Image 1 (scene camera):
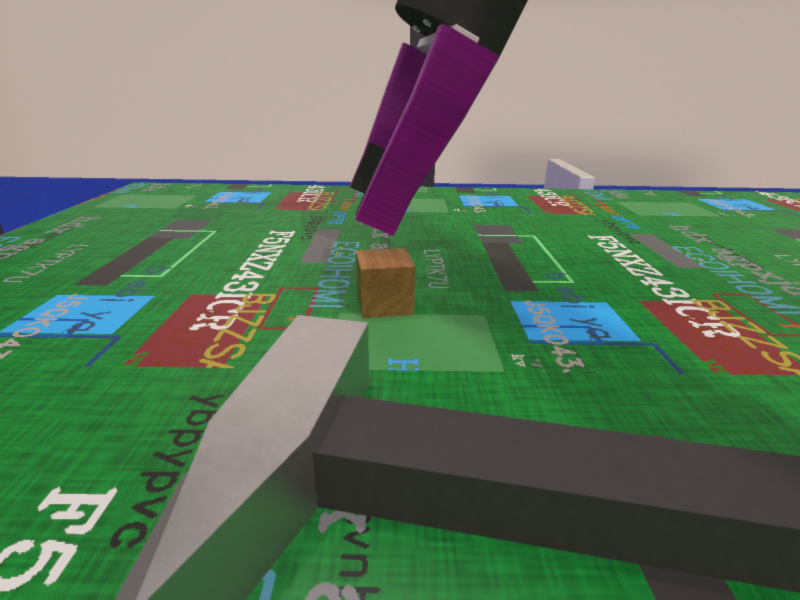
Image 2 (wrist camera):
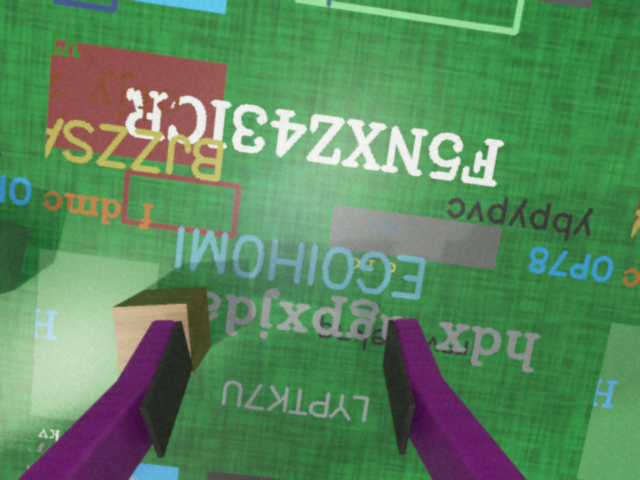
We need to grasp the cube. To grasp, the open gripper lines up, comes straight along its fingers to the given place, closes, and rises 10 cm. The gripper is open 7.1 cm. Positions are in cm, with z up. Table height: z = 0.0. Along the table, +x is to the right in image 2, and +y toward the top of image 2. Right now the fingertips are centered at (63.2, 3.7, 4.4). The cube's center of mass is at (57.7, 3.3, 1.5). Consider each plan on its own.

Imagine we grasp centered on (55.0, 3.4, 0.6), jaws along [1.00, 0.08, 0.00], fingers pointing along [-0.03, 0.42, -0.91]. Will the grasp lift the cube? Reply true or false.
false

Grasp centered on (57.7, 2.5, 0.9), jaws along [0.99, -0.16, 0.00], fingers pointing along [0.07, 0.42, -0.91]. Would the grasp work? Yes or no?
Yes

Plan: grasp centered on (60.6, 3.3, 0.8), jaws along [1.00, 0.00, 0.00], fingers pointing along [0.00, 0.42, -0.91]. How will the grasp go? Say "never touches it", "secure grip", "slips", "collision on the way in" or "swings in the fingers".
collision on the way in

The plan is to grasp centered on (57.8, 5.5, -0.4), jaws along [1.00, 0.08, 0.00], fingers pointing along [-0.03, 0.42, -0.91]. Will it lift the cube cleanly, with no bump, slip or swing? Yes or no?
No

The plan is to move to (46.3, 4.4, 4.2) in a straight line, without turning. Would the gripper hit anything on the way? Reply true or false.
false

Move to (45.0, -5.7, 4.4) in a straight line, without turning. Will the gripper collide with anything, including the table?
No.

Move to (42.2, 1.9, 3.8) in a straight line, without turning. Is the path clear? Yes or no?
Yes
